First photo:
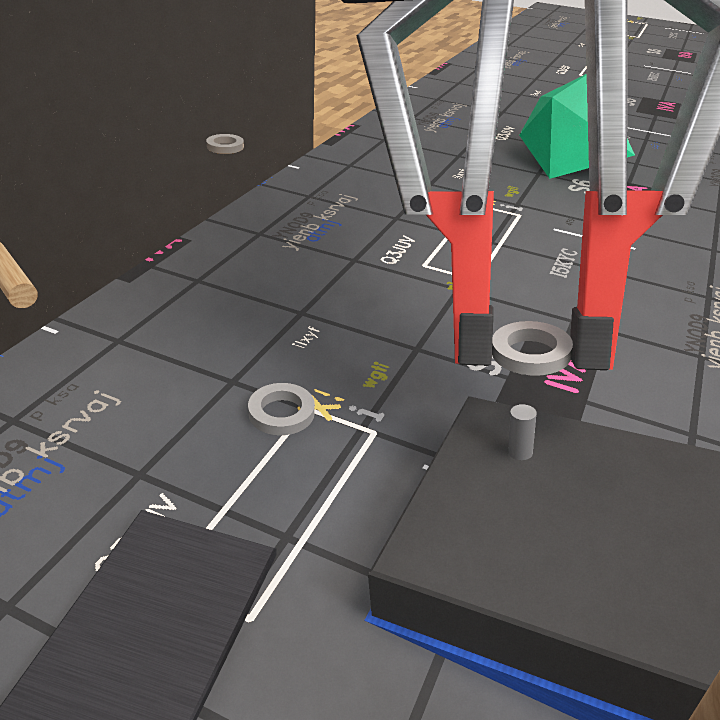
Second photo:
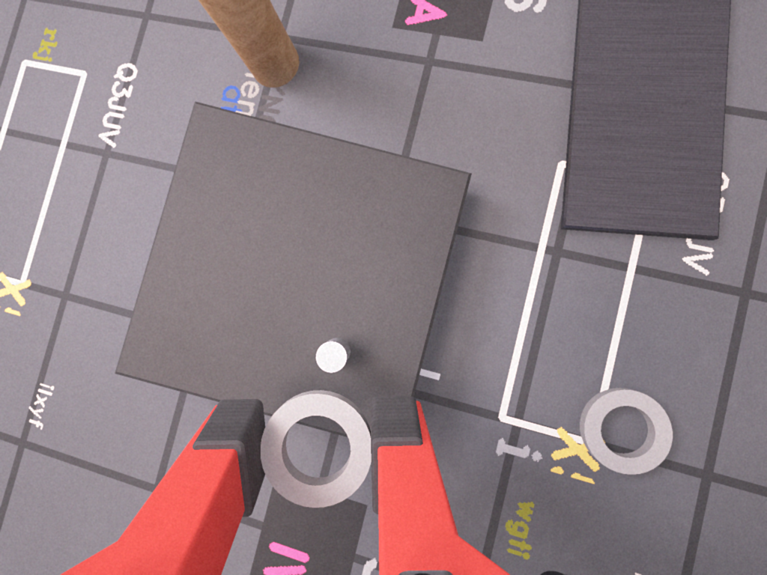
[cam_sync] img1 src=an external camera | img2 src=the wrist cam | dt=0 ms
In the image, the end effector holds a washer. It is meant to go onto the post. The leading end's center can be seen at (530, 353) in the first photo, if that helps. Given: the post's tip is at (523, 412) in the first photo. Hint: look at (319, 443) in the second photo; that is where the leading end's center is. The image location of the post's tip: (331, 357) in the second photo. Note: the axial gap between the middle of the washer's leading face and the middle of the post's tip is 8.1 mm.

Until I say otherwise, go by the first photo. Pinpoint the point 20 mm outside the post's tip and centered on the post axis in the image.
(528, 352)
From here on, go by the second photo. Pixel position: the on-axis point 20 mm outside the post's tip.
(320, 368)
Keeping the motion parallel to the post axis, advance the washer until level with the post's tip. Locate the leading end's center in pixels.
(323, 433)
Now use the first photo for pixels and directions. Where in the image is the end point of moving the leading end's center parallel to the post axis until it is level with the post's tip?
(529, 376)
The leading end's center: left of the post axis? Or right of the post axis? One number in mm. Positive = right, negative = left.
0.7
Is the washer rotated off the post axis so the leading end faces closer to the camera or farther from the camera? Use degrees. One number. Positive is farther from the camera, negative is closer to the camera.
0
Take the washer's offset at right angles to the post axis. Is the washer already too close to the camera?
No
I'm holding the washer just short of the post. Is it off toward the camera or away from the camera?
It's off away from the camera.
